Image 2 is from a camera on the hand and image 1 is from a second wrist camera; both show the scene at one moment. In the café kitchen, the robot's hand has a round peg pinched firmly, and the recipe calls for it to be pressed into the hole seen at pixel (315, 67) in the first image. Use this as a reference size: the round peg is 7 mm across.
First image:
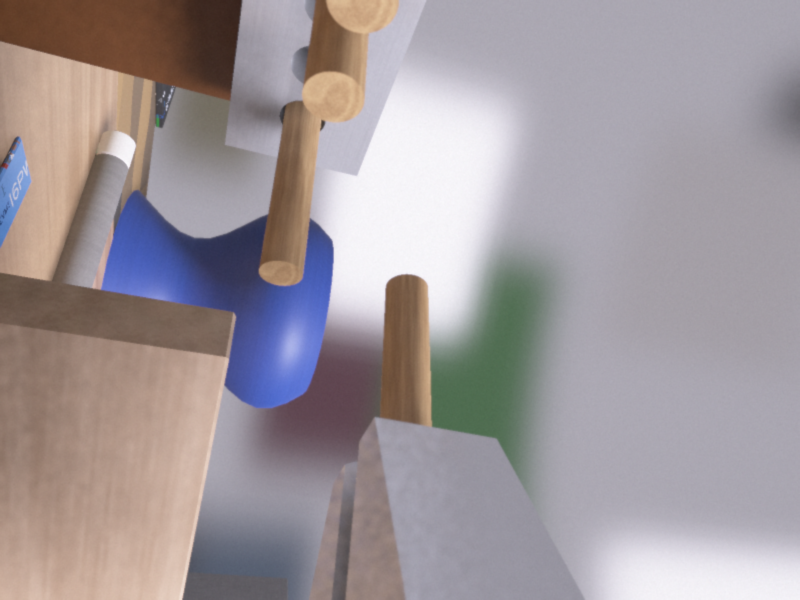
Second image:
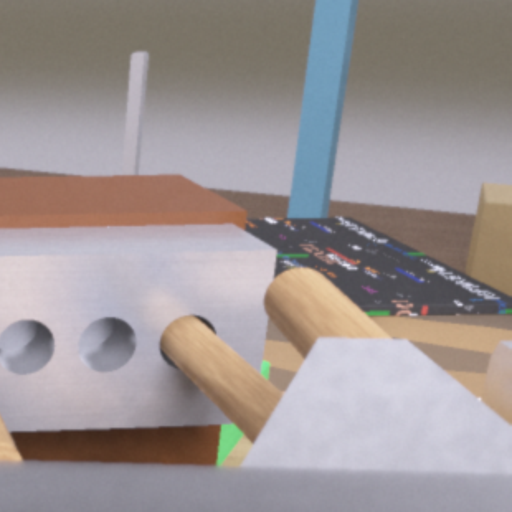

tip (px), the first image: [406, 288]
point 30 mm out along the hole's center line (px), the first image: [298, 195]
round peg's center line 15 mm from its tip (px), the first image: [406, 365]
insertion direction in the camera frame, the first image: [0.01, -0.85, 0.53]
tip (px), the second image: [297, 298]
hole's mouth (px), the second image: [107, 344]
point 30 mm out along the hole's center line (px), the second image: [184, 436]
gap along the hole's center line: 38 mm
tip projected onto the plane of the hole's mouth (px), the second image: [169, 213]
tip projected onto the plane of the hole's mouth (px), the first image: [407, 126]
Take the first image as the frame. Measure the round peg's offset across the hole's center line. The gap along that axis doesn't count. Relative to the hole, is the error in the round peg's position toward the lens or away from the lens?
Away from the lens
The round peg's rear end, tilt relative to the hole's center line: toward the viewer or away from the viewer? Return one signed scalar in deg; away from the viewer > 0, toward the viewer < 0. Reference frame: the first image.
-8
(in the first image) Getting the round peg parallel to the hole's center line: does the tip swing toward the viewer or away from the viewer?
toward
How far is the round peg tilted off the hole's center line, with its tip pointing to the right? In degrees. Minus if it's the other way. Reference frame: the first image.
+1
